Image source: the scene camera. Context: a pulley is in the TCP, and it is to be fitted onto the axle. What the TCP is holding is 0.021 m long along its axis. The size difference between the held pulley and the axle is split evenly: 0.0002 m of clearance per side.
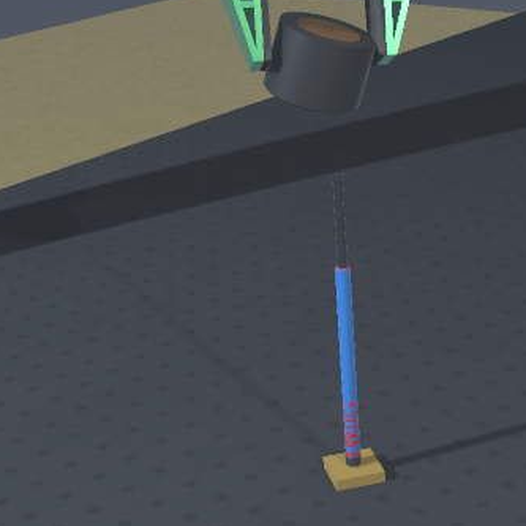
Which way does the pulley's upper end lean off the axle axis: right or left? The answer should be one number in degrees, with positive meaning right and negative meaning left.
+18
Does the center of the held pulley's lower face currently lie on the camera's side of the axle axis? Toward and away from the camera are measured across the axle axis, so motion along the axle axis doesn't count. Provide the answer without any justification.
Yes
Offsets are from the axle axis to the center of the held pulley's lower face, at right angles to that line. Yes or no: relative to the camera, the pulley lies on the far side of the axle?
No
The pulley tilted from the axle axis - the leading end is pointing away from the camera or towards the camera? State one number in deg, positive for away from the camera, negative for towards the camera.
+4
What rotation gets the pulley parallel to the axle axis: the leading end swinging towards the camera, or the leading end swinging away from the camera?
Towards
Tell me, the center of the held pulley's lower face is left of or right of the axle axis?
Left
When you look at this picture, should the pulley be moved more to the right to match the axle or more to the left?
right
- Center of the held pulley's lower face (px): [310, 96]
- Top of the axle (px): [337, 173]
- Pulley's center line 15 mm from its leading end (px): [323, 49]
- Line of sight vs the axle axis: 72°
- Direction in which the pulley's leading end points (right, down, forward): [-0.26, 0.88, 0.40]
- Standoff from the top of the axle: 25.9 mm
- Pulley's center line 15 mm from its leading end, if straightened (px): [307, 46]
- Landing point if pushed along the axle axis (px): [315, 178]
